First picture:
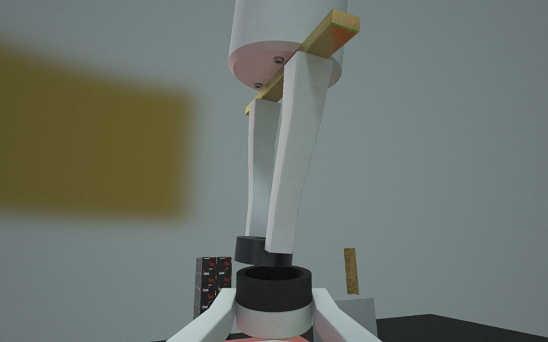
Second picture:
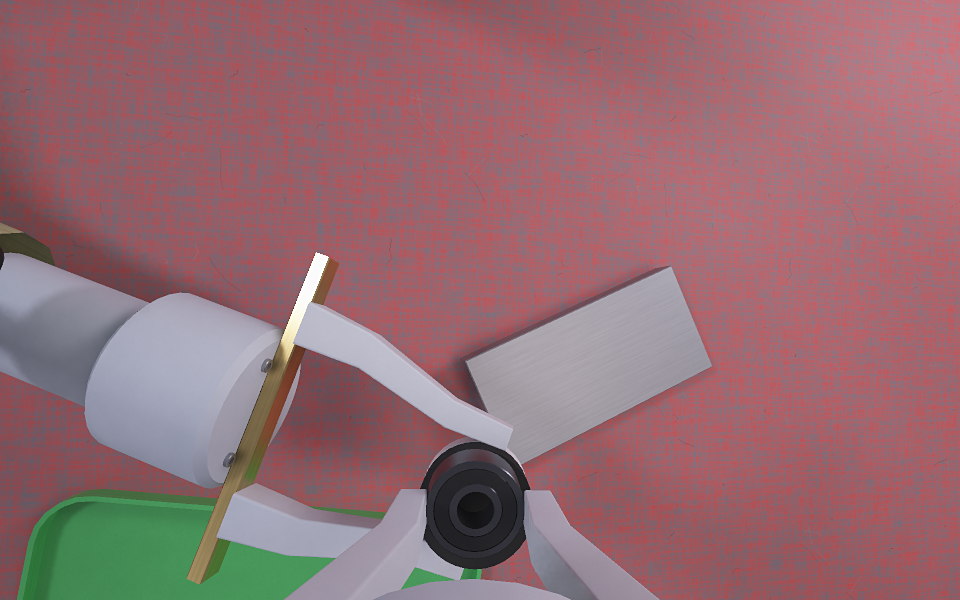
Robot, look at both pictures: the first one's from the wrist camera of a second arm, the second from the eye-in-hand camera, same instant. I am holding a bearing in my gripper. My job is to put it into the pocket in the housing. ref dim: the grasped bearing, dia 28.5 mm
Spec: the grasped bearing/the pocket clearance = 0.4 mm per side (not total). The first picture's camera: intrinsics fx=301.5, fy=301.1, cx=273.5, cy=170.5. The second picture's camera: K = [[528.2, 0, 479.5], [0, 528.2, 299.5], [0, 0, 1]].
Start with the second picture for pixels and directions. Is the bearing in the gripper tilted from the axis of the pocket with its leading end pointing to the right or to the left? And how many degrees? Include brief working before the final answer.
Leading end at [474, 494]
10 mm back along its center line: [475, 508]
If it were straight, that would be at [473, 504]
The difference has a component of 1.7 px to the right
At about 3.47 px/mm, that's 1.7 / 3.47 = 0.5 mm
Its back end leans asin(0.5 / 10) = 3° that way, so its leading end points to the left
=> Left, 3°
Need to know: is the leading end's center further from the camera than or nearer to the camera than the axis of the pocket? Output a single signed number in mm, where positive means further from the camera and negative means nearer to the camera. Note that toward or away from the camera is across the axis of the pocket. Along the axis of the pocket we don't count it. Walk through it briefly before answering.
The second picture: leading end at [474, 494], pocket at [475, 508]
The first picture: leading end at [263, 261], pocket at [274, 272]
Let g be the gap along the axis, d the offset away from the second picture's camera, and s the offset to the right in the second picture
s ≈ -0.4 mm
In the second picture it looks -3.9 mm out along the axis: 0.29 g + 0.96 d = -3.9
In the first picture it looks 4.9 mm out along the axis: 0.97 g + 0.08 d + 0.22 s = 4.9
Solving: g = 5.6 mm, d = -5.8 mm
=> -5.8
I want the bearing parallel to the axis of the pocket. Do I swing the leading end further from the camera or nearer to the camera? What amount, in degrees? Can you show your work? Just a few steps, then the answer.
If it were straight, the bearing would be seen about 15° from end-on
It's seen about 22° from end-on
Its back end leans 22 - 15 = 7° further from the camera, so its leading end points nearer to the camera
=> Further, 7°
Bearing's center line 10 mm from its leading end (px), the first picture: [265, 241]
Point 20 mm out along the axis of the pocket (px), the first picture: [274, 231]
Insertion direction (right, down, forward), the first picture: [0.00, 1.00, -0.09]
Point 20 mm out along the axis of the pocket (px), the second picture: [474, 530]
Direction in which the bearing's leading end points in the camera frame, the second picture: [-0.05, -0.03, 1.00]
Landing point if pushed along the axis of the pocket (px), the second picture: [474, 489]
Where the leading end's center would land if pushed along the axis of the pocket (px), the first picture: [263, 273]
